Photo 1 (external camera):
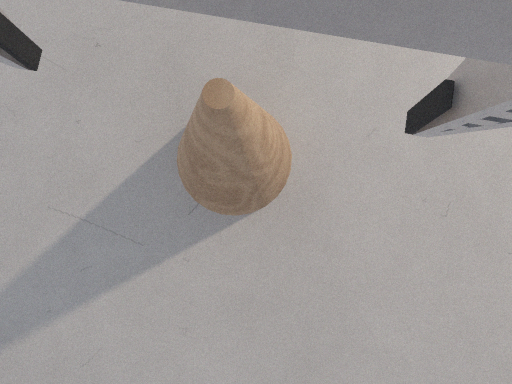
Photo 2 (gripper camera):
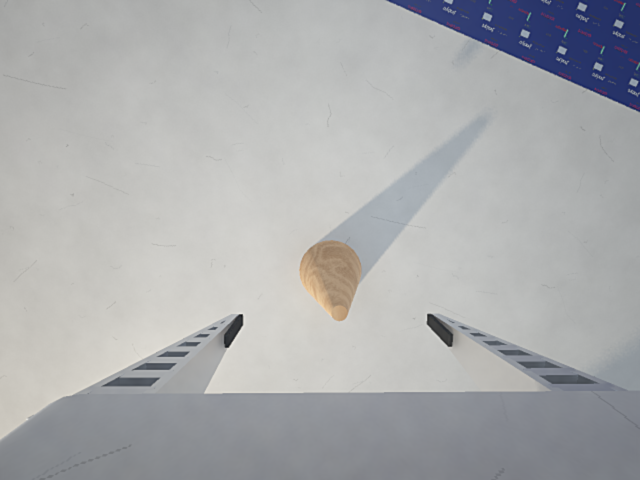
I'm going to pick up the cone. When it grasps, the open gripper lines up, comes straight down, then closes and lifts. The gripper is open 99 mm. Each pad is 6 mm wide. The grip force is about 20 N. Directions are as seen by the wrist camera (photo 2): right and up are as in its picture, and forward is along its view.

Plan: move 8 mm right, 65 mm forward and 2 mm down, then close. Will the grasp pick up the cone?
Yes.

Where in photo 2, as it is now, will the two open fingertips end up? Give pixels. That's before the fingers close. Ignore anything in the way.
(279, 295) and (401, 295)

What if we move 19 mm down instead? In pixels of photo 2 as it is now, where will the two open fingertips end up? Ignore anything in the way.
(243, 354) and (426, 353)

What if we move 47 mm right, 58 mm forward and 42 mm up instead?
(328, 240) and (454, 240)

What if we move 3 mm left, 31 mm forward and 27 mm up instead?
(253, 264) and (401, 264)

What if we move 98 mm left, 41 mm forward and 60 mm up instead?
(122, 215) and (263, 216)

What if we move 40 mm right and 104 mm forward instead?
(319, 283) and (420, 283)

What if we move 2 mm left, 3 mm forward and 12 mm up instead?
(240, 296) and (419, 296)

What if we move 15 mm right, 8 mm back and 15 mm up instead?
(268, 295) and (462, 295)

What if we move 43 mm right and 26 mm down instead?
(323, 368) and (505, 367)
